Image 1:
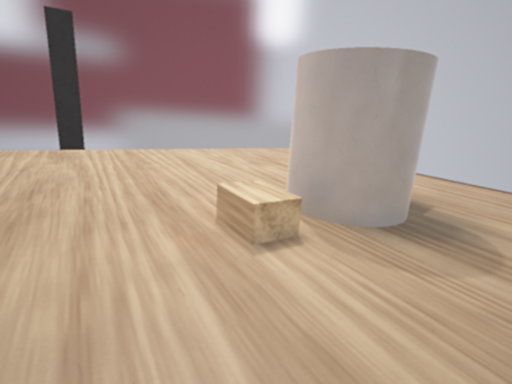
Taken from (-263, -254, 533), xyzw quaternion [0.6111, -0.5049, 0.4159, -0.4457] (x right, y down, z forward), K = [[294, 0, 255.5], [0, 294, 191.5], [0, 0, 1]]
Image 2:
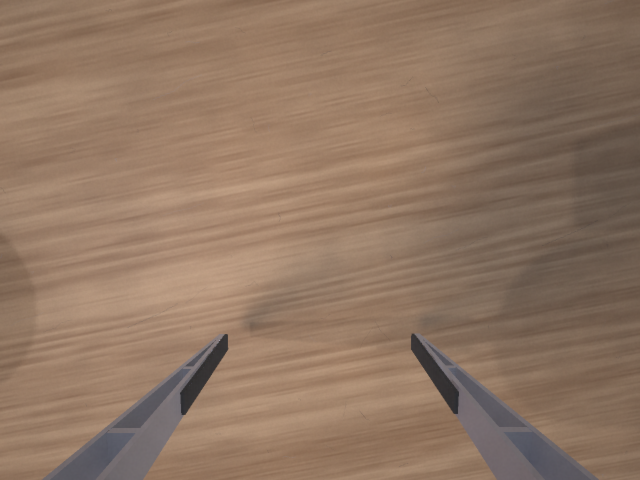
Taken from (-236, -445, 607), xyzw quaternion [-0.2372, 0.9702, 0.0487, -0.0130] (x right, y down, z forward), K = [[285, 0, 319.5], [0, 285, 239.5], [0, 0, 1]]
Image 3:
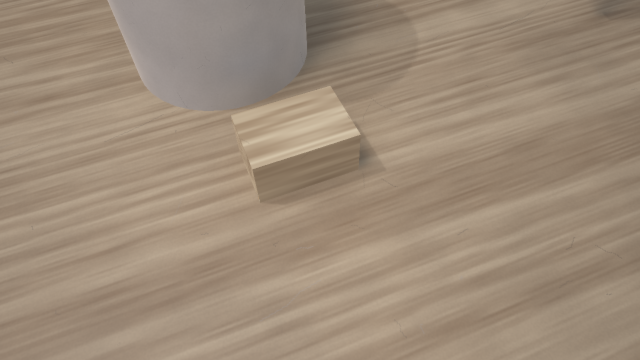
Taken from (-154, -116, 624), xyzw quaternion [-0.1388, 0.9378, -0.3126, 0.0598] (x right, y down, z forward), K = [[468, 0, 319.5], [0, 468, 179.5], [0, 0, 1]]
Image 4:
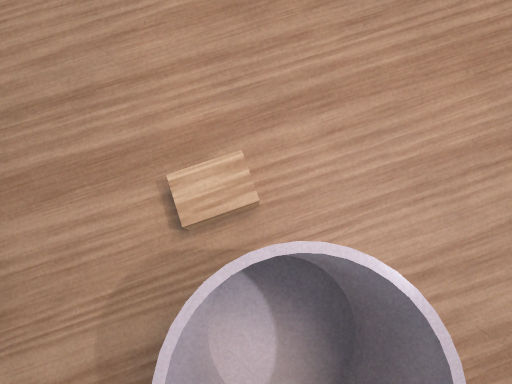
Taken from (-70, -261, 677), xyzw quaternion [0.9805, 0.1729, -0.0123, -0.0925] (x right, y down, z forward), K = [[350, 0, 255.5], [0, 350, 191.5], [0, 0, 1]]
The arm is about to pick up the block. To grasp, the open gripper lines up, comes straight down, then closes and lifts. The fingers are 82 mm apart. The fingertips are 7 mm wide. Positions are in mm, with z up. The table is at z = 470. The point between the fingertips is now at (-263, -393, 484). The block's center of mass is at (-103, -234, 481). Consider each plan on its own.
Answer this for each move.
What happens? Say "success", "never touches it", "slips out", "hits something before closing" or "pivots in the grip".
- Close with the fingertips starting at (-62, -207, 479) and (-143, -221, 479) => slips out
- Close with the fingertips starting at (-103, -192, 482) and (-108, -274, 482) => success
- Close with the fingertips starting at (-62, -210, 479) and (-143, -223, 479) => slips out
